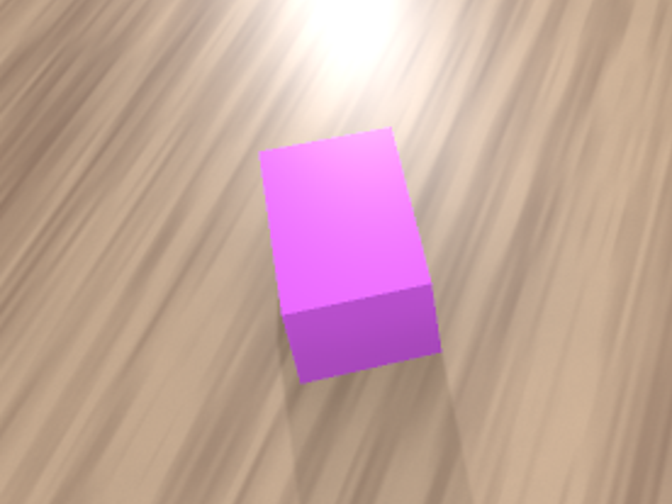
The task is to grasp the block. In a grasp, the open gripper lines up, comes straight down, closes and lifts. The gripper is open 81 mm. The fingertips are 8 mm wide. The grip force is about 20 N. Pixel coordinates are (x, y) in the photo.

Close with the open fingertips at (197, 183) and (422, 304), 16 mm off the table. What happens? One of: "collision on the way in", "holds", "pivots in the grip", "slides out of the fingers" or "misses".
collision on the way in
